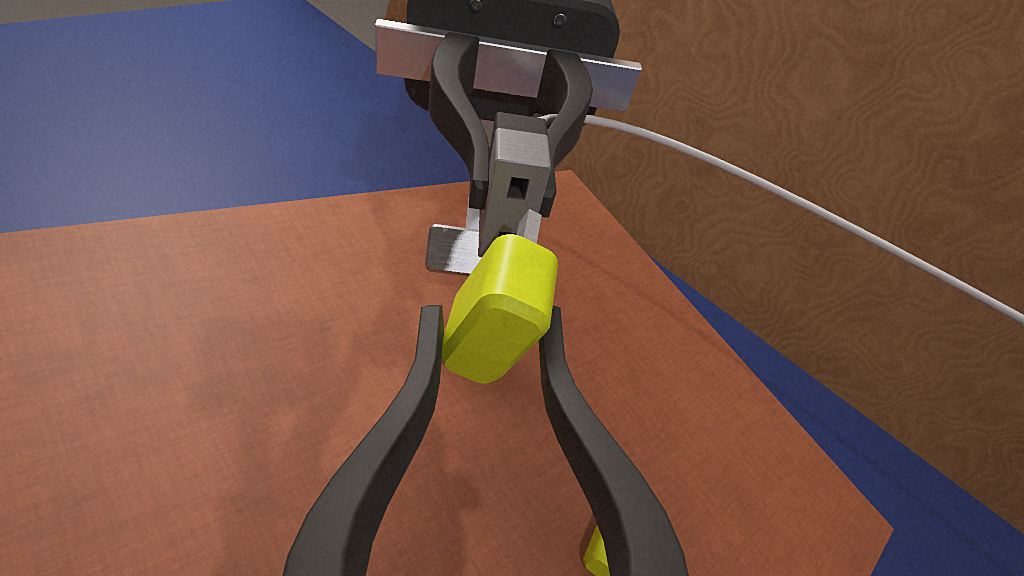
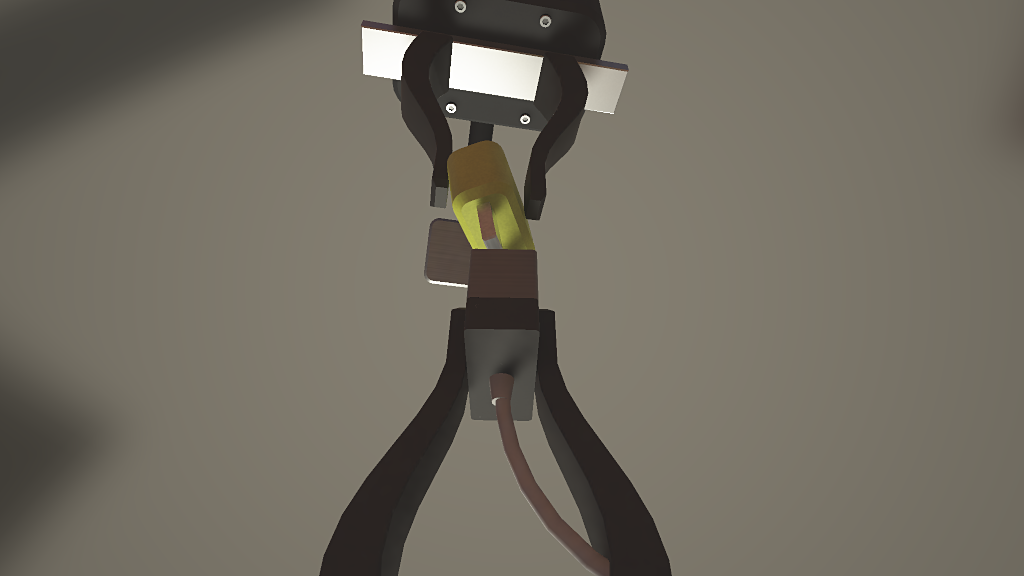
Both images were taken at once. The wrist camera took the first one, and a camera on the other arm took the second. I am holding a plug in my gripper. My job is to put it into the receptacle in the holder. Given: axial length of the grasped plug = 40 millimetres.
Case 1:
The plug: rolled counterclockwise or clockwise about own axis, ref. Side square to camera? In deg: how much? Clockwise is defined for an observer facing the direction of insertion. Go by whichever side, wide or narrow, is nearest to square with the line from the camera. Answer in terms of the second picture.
Clockwise, 9 deg
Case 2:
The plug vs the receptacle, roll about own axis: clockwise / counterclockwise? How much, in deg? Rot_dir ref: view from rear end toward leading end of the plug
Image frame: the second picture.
Clockwise, 17 deg
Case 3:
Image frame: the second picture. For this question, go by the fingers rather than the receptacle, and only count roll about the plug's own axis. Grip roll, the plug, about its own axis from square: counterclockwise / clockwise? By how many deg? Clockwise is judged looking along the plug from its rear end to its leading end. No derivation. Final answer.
Clockwise, 26 deg
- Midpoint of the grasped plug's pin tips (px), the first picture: [512, 241]
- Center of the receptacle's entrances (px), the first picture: [511, 216]
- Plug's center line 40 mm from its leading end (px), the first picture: [489, 348]
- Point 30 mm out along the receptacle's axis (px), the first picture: [513, 288]
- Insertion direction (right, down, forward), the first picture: [-0.01, -0.75, 0.66]
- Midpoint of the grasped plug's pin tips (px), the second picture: [504, 270]
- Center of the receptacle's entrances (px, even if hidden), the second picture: [503, 301]
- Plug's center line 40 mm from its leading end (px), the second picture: [486, 185]
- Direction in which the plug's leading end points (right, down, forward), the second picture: [0.16, 0.74, -0.65]
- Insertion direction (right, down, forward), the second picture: [-0.01, 0.75, -0.66]
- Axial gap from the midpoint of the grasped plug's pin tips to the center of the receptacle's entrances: 12 mm
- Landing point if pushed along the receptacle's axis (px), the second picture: [503, 302]
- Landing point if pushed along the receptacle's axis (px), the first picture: [512, 215]
